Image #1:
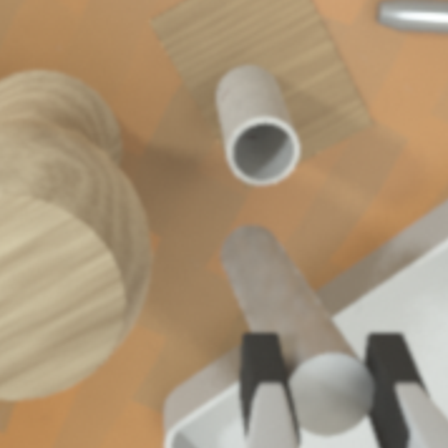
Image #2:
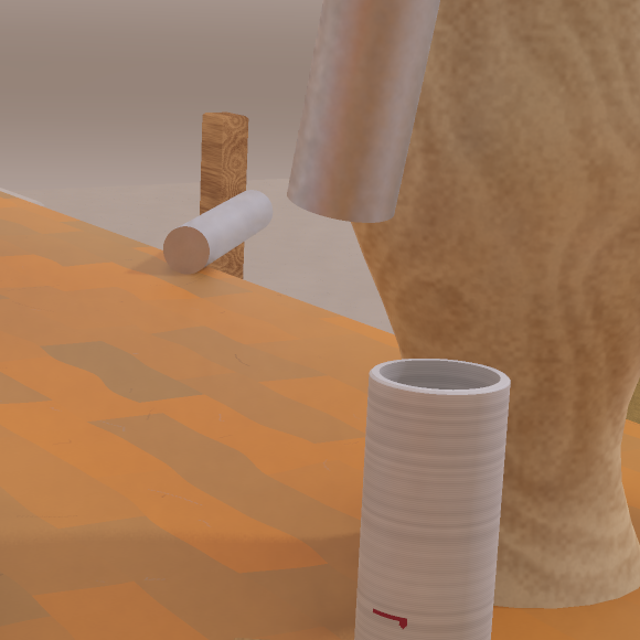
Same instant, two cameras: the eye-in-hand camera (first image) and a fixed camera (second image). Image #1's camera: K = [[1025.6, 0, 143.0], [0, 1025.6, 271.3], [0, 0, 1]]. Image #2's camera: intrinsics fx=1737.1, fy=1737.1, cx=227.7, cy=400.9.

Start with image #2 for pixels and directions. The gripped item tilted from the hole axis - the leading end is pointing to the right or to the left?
left
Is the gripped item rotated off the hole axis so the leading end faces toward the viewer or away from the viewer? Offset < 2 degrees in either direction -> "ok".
away
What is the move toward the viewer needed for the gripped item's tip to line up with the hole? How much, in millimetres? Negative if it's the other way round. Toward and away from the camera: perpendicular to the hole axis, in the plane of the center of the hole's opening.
15
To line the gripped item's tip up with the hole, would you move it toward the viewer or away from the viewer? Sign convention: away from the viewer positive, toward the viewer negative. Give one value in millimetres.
-15
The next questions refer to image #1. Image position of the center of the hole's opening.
[263, 152]
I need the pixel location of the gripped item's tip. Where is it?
[250, 254]
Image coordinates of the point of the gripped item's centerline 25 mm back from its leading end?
[264, 278]
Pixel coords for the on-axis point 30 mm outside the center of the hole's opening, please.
[274, 192]
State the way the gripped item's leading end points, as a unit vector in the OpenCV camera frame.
[-0.05, -0.29, 0.96]
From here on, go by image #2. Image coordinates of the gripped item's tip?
[340, 203]
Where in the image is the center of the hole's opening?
[439, 374]
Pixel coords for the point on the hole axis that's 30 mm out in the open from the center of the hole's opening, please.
[452, 182]
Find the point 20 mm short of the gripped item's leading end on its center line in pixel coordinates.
[364, 83]
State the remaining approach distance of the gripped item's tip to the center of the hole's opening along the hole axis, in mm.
24 mm
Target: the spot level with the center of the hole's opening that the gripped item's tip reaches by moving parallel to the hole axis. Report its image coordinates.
[333, 346]
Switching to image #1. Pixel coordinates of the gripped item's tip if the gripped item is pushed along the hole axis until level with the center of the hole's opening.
[243, 219]
